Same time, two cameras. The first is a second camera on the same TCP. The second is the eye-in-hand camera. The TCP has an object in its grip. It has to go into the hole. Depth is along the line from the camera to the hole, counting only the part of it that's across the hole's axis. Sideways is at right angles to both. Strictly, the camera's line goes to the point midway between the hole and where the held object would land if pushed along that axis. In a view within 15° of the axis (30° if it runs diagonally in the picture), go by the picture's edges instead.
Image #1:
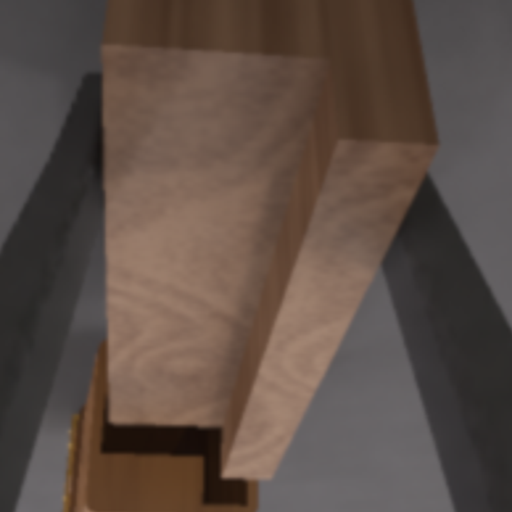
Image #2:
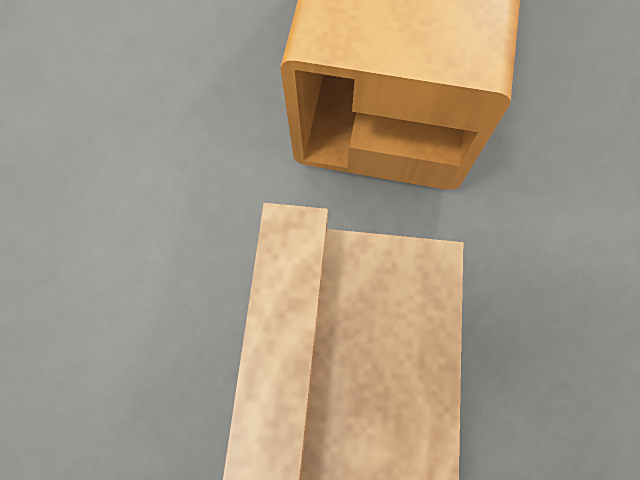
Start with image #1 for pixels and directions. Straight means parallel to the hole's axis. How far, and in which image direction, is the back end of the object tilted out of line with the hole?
5° to the left
